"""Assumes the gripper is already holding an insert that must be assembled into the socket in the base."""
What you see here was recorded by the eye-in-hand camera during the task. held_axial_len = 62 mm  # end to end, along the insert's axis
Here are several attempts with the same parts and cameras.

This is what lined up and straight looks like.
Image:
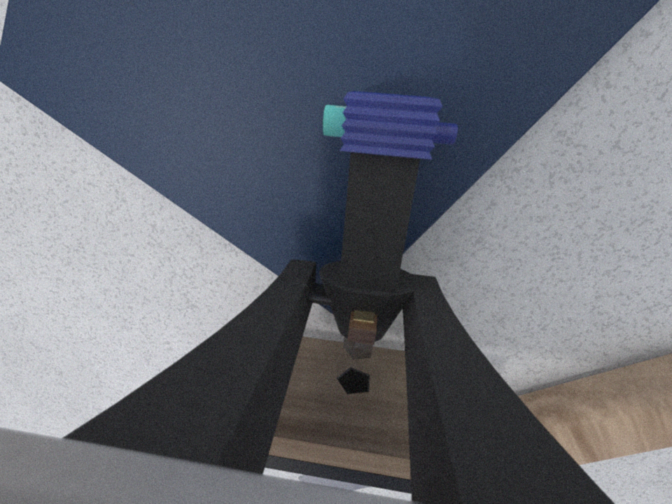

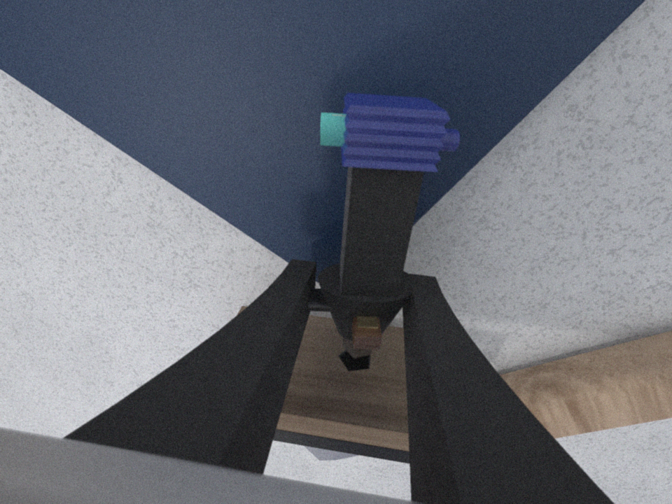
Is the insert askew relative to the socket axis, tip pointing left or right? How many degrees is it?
0 deg
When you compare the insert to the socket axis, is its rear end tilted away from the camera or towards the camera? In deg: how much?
1 deg towards
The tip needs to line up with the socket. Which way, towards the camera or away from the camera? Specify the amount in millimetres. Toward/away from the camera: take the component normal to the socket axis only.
2.2 mm away
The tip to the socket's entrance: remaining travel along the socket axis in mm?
7.0 mm

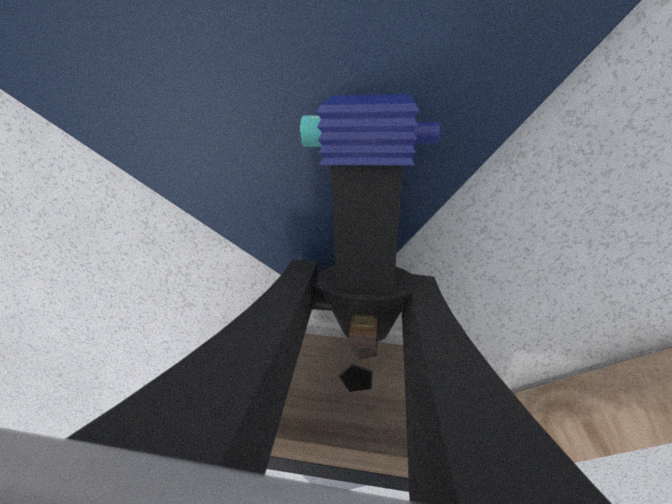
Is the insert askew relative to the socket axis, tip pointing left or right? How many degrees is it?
4 deg right
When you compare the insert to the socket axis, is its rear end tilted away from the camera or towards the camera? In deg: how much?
4 deg towards
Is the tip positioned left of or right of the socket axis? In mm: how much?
1.4 mm right
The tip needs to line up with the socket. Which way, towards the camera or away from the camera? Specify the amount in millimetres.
3.2 mm towards
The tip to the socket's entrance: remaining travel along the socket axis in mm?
8.0 mm

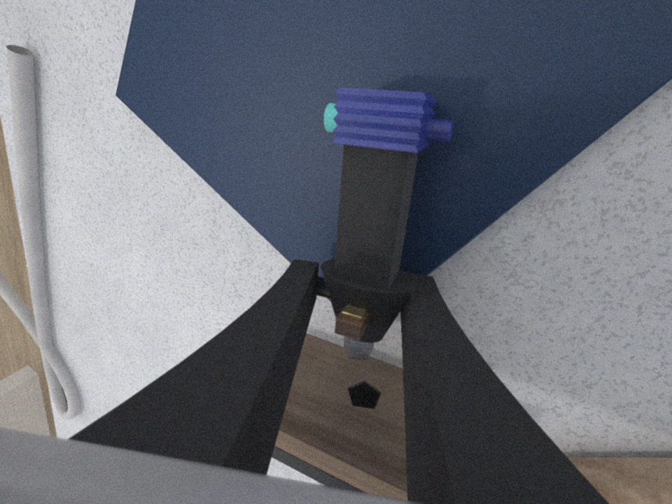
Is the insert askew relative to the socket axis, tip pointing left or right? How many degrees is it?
1 deg right
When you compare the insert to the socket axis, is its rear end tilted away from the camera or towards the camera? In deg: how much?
3 deg away
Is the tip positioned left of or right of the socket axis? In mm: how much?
3.3 mm left
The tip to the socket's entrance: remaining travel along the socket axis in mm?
15.8 mm

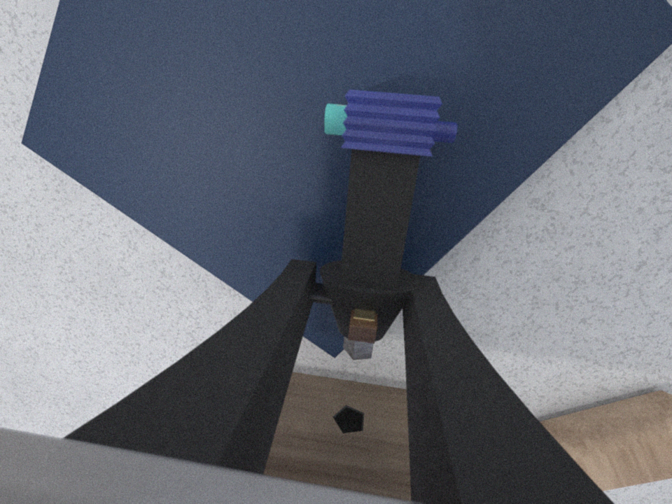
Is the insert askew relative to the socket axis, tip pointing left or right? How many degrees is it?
0 deg
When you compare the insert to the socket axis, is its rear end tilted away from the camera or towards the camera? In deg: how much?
0 deg
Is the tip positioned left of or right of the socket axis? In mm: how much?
0.0 mm
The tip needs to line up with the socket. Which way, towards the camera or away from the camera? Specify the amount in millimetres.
0.3 mm away
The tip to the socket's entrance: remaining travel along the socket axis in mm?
27.4 mm

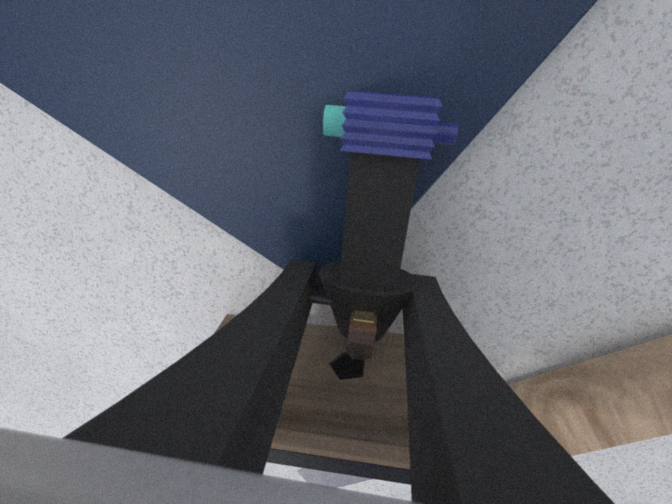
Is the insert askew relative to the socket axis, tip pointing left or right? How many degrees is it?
2 deg left
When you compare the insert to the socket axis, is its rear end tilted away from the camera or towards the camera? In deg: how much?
1 deg away
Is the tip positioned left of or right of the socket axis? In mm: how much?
2.5 mm right
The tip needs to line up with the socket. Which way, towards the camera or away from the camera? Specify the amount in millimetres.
3.2 mm towards
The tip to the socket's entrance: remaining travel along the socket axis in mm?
2.9 mm
